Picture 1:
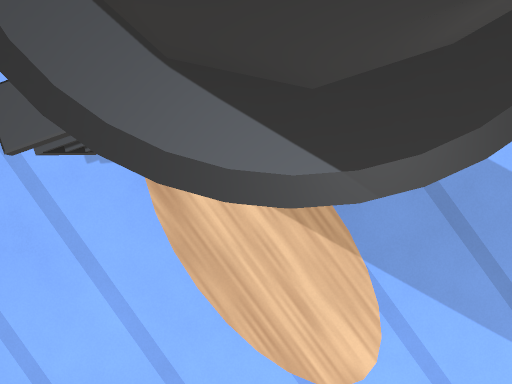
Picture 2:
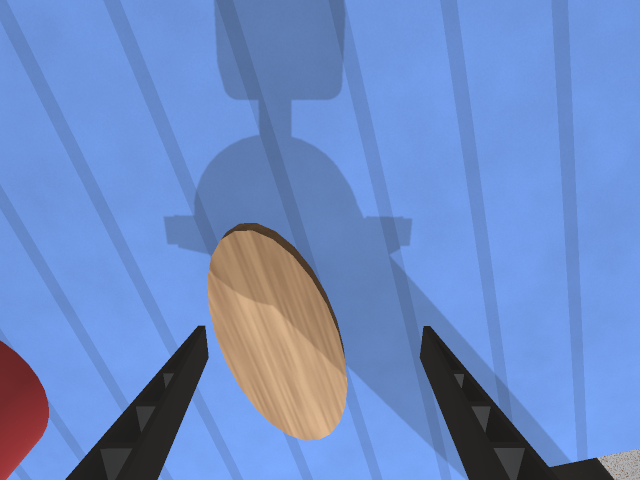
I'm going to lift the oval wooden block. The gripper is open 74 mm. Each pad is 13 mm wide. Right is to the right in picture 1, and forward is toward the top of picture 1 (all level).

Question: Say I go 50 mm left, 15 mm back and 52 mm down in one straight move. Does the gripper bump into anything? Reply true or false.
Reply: false
